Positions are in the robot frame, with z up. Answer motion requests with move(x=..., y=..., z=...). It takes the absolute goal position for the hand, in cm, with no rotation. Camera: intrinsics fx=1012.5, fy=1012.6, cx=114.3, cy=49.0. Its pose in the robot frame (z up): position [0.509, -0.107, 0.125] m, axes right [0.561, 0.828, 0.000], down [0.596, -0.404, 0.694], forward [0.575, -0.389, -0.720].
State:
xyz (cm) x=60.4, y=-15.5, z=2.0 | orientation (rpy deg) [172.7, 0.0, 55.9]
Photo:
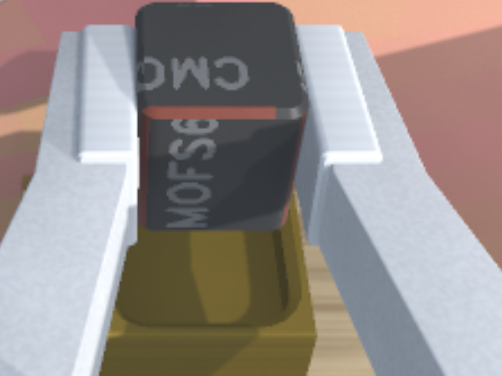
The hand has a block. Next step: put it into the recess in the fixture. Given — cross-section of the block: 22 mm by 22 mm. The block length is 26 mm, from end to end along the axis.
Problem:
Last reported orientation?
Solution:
[172.7, 0.0, 55.9]
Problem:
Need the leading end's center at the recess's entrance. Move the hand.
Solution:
move(x=61.7, y=-16.4, z=2.1)
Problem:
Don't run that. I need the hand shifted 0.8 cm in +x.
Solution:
move(x=61.2, y=-15.5, z=2.0)
